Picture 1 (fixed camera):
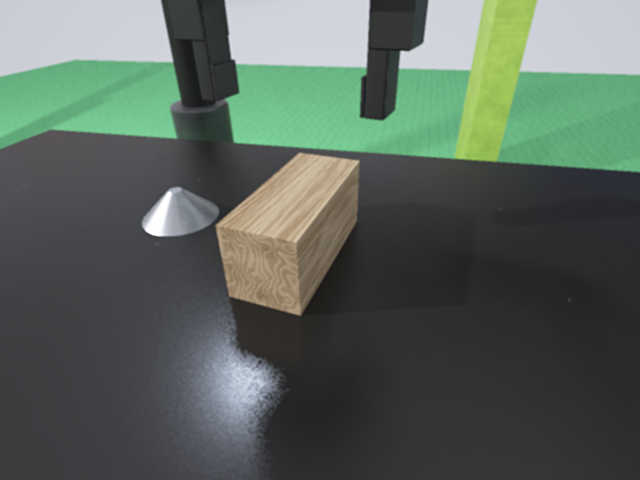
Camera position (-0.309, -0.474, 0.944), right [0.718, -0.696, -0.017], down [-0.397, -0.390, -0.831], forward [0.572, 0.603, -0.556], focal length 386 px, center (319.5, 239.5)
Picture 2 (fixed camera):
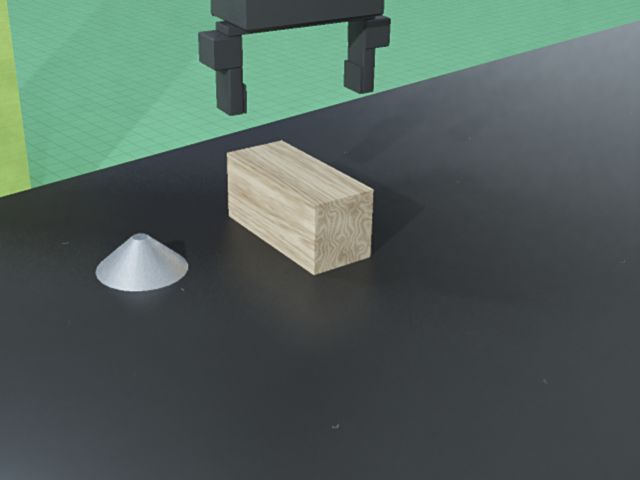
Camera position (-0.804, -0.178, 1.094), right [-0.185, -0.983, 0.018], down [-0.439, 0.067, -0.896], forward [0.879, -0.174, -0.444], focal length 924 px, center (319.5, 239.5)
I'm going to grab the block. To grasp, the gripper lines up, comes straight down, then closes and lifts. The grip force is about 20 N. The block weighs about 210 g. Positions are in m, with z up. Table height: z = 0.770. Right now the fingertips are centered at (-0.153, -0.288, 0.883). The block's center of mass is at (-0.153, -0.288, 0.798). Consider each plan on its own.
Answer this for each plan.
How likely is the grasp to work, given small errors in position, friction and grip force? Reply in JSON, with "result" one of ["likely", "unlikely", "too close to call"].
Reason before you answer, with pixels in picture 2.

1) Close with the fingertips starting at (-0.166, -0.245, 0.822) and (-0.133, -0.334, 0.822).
Open fingertips: (244, 184) and (350, 162)
Their height above the table: 0.052 m
Way in: clear.
The fingers overlap it by 0.004 m from their tips.
Width at the pads: 0.053 m
Once gripped, the pads press on it head-on.
Weight: about 210 g
Center of mass: (296, 203), 0.002 m horizontally from the middle of where it's gripped
The pads can hold that.
Answer: {"result": "likely"}

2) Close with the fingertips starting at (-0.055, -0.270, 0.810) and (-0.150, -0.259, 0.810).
Open fingertips: (258, 146) and (259, 190)
Their height above the table: 0.040 m
Way in: a finger hits the block at (261, 171).
Answer: {"result": "unlikely"}

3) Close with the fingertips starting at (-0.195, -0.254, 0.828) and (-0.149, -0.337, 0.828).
Open fingertips: (260, 191) and (358, 162)
Their height above the table: 0.058 m
Way in: clear.
Between the pads: nothing. They close 0.003 m short of it.
Answer: {"result": "unlikely"}

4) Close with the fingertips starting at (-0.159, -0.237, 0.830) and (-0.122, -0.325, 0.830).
Open fingertips: (232, 171) and (336, 148)
Their height above the table: 0.060 m
Way in: clear.
Between the pads: nothing. They close 0.004 m short of it.
Answer: {"result": "unlikely"}

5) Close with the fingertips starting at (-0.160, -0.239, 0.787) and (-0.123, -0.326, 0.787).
Open fingertips: (235, 223) and (336, 198)
Their height above the table: 0.017 m
Way in: clear.
The fingers overlap it by 0.039 m from their tips.
Width at the pads: 0.052 m
Once gripped, the pads press on it head-on.
Weight: about 210 g
Center of mass: (296, 203), 0.013 m horizontally from the middle of where it's gripped
The pads can hold that.
Answer: {"result": "likely"}
